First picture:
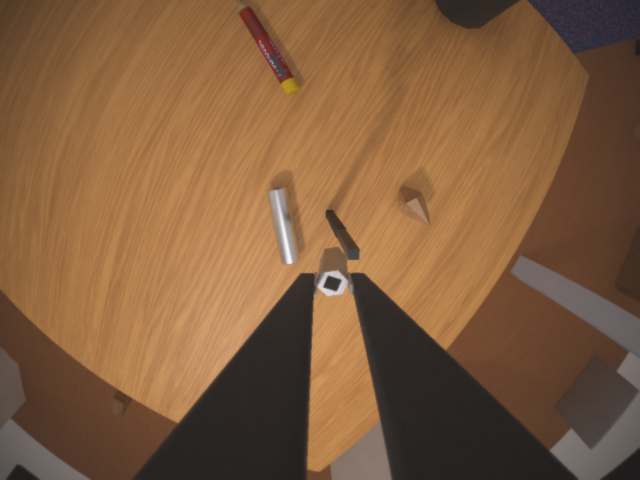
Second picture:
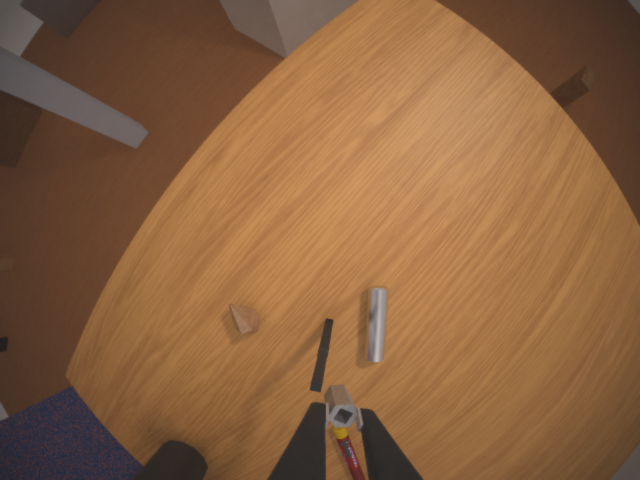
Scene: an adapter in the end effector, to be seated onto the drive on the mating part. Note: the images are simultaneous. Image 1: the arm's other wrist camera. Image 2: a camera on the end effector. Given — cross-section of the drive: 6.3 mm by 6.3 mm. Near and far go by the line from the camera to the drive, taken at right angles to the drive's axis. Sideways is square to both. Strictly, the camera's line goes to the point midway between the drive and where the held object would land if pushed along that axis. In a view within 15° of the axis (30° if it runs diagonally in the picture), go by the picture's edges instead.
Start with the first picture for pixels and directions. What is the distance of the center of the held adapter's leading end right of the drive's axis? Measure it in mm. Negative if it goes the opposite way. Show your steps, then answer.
Leading end at (333, 257), drive at (353, 254)
Gap along the axis ≈ 4.7 mm
Pushed straight on, it lands at (332, 255)
Its miss has a component of 19.8 px left
Scale that way ≈ 1.87 px/mm
Offset = 19.8 / 1.87 = 10.6 mm
Answer: -10.6
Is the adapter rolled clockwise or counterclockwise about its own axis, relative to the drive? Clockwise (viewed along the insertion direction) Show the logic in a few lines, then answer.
Across its leading end, its midline runs from (322, 254) to (344, 261)
Matched to the drive, that would run from (321, 257) to (344, 258)
So it's rolled about 19° clockwise
Answer: clockwise
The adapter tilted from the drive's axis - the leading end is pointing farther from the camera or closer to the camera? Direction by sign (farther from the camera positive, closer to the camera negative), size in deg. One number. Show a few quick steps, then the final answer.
Leading end at (333, 257)
20 mm back along its center line: (332, 277)
If it were straight, that would be at (338, 271)
The difference has a component of 3.0 px farther from the camera
At about 2.04 px/mm, that's 3.0 / 2.04 = 1.5 mm
Its tail end leans asin(1.5 / 20) = 4° that way, so its leading end points closer to the camera
Answer: -4
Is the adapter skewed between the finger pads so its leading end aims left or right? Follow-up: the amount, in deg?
right, 3°
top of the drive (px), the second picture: (316, 386)
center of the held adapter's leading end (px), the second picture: (336, 394)
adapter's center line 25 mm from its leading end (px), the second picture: (343, 415)
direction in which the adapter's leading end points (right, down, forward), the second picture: [-0.06, 0.12, 0.99]
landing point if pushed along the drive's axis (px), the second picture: (336, 390)
